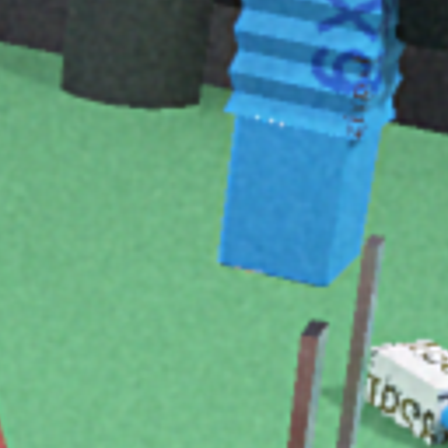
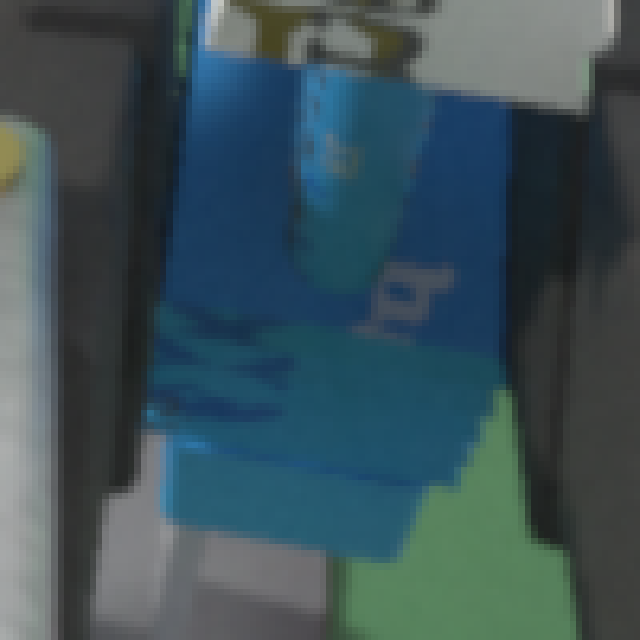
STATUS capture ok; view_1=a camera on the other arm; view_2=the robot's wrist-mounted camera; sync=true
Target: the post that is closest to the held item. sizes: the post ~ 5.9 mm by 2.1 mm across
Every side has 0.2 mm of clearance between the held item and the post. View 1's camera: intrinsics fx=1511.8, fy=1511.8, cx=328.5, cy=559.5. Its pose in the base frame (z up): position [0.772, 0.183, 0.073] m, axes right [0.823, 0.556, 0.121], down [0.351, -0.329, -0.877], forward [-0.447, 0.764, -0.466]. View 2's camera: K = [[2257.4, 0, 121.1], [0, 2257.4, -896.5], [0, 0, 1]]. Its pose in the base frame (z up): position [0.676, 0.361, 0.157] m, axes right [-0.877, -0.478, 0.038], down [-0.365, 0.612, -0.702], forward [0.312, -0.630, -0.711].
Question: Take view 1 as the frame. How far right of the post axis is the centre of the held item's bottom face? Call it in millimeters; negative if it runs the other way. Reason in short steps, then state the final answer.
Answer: Leading end at (290, 259), post at (314, 328)
Gap along the axis ≈ 7.2 mm
Pushed straight on, it lands at (283, 320)
Its miss has a component of 31.7 px left
Scale that way ≈ 8.77 px/mm
Offset = 31.7 / 8.77 = 3.6 mm
So: -3.6
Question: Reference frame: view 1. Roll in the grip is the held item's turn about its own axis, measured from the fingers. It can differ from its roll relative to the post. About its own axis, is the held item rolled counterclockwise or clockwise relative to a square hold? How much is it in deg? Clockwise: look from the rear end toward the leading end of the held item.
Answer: Clockwise, 3°
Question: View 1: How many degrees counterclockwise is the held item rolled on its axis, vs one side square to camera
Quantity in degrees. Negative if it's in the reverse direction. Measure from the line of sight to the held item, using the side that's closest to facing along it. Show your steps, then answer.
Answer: Across its leading end, its midline runs from (237, 247) to (344, 271)
Square to the camera, that would run from (235, 250) to (346, 268)
So it's rolled about 13° clockwise
So: -13
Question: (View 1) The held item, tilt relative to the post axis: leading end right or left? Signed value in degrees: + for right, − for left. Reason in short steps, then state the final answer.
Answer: Leading end at (290, 259)
20 mm back along its center line: (317, 76)
If it were straight, that would be at (311, 76)
The difference has a component of 6.2 px right
At about 9.43 px/mm, that's 6.2 / 9.43 = 0.7 mm
Its rear end leans asin(0.7 / 20) = 2° that way, so its leading end points left
So: -2
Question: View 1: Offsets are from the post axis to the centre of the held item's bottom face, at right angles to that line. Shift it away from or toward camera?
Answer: Toward
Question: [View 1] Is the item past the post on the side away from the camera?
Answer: Yes
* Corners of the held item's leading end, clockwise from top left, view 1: (215, 264), (258, 231), (361, 254), (326, 289)
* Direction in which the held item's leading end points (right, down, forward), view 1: [-0.15, 0.88, 0.45]
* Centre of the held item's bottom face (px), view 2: (295, 370)
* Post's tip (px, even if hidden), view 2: (216, 386)
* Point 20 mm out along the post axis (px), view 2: (244, 267)
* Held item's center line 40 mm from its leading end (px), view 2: (357, 94)
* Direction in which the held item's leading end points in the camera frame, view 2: [-0.01, 0.69, 0.73]
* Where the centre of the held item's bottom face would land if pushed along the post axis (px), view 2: (283, 409)
